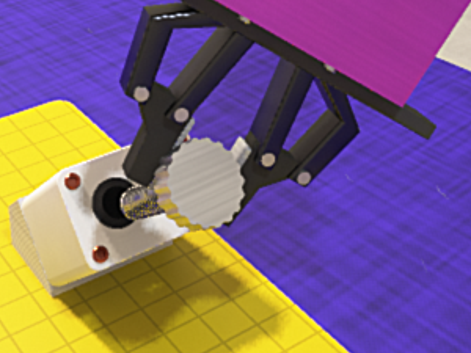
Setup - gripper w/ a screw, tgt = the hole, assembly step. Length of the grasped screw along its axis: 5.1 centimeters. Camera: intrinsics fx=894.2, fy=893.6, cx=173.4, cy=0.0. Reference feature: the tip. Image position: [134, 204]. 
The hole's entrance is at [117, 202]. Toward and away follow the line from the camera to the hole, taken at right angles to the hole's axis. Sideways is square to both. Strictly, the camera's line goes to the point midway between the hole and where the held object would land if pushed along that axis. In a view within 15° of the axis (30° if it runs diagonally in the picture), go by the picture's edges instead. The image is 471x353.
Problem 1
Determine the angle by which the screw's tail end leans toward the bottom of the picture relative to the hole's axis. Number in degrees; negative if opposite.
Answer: +5
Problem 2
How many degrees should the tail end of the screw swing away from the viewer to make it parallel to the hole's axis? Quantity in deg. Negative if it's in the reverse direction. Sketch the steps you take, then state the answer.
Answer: If it were straight, the screw would be seen about 24° from end-on
It's seen about 28° from end-on
Its tail end leans 28 - 24 = 4° away from the viewer, so its tip points toward the viewer
Answer: -4
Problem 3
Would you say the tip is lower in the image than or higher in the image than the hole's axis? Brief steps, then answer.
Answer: Tip at [134, 204], hole at [117, 202]
Gap along the axis ≈ 12.9 mm
Pushed straight in, it lands at [122, 210]
Its miss has a component of 9.6 px toward the bottom of the picture
Scale that way ≈ 2.7 px/mm
Offset = 9.6 / 2.7 = 3.6 mm
Answer: lower
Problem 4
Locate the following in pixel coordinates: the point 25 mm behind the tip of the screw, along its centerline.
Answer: [167, 194]
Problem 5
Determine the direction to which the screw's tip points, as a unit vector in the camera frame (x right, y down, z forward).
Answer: [-0.48, 0.32, 0.81]
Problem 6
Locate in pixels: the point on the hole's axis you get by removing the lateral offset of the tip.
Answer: [129, 195]
